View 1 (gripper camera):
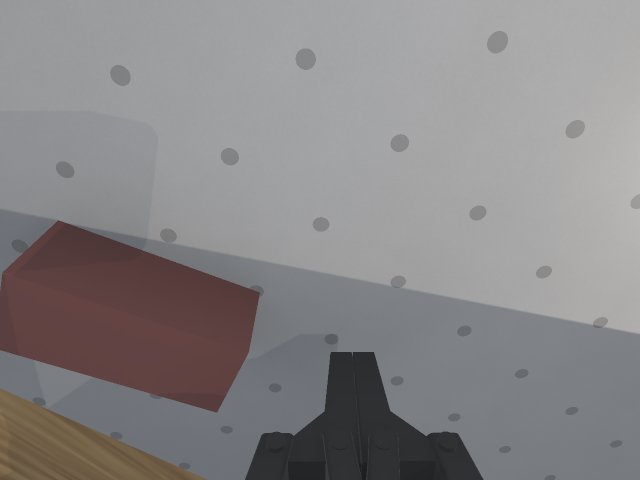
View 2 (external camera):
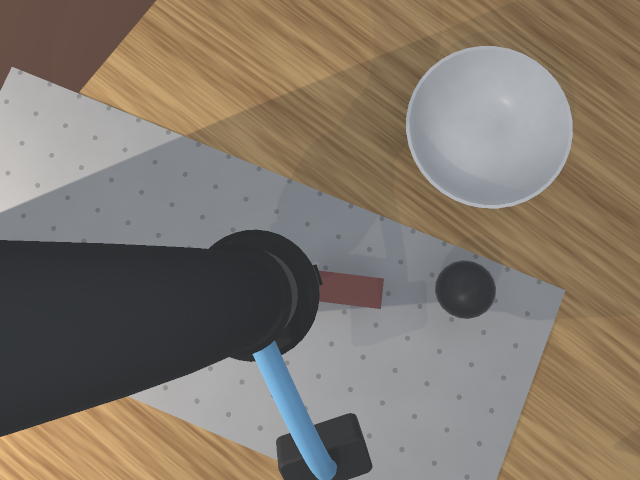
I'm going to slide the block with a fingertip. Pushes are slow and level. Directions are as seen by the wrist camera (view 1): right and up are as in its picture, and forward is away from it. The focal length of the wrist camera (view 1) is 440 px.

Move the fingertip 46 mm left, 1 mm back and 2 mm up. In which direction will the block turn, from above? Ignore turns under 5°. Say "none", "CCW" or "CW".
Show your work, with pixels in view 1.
The push goes from (351, 374) to (202, 370).
In view 1, it goes mostly left.
The center of mass is at (138, 317). Projected to the push's height, it's at (134, 326).
The push's line passes below the center of mass.
Pushing left, below the center of mass, turns it clockwise.
Answer: CW

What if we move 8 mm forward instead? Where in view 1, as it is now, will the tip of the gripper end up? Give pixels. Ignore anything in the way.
(349, 367)

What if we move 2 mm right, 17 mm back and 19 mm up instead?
(361, 325)

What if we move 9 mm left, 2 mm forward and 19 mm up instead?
(321, 312)

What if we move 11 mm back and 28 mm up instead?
(353, 288)
